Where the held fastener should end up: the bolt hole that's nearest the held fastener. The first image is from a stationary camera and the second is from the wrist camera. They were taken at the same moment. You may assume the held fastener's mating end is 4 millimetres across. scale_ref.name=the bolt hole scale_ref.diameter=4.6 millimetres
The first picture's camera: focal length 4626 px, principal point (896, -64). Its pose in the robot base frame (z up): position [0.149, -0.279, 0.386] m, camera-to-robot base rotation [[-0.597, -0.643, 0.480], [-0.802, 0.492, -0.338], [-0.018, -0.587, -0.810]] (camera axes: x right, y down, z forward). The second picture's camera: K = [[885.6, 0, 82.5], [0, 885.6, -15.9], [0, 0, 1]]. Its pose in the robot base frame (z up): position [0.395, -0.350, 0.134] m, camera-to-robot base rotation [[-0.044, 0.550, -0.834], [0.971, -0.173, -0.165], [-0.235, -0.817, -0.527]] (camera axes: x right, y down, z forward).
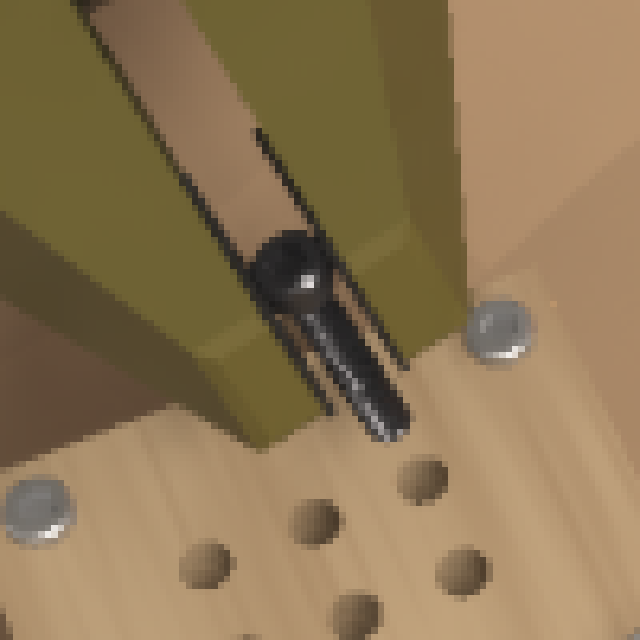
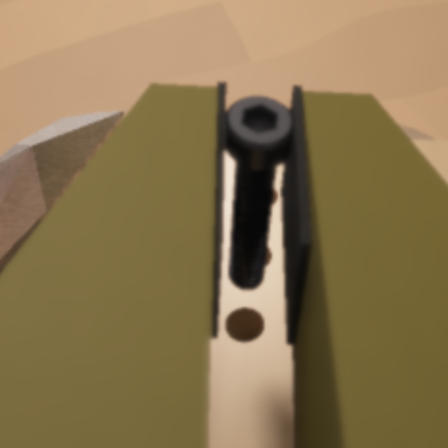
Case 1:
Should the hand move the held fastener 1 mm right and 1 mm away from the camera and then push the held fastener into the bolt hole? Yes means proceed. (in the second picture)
No. That move goes the wrong way. Tilt the held fastener's tail end 9 deg left and 8 deg away from the camera, pivoting on its leading end. Shift the held fastener 1 mm left and 1 mm away from the camera. Then slide it straight in.
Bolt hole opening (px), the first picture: (422, 479)
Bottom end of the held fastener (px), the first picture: (390, 423)
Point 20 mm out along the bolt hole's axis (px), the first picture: (396, 358)
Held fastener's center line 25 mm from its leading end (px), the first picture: (289, 266)
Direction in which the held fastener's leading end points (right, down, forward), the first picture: [0.23, 0.58, 0.78]
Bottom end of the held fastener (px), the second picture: (246, 275)
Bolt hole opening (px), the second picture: (244, 324)
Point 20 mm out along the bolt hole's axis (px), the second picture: (217, 204)
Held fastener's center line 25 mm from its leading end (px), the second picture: (259, 124)
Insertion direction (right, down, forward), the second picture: [0.23, 0.82, 0.53]
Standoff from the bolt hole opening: 10 mm
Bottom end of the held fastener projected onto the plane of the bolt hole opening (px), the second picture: (257, 330)
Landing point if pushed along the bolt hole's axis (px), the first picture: (402, 481)
